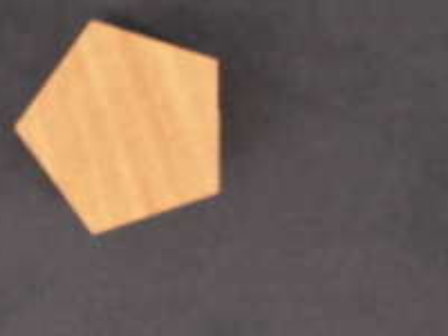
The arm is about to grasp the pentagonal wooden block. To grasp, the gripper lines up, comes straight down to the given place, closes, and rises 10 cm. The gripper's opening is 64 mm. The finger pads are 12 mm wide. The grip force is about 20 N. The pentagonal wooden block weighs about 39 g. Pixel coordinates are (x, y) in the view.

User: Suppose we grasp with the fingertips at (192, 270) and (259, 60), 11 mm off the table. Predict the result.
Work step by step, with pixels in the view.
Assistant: Way in: clear.
The fingers overlap it by 19 mm from their tips.
They only catch its edge, so the first finger pushes it aside.
Answer: A finger catches its edge, and pushes it aside.
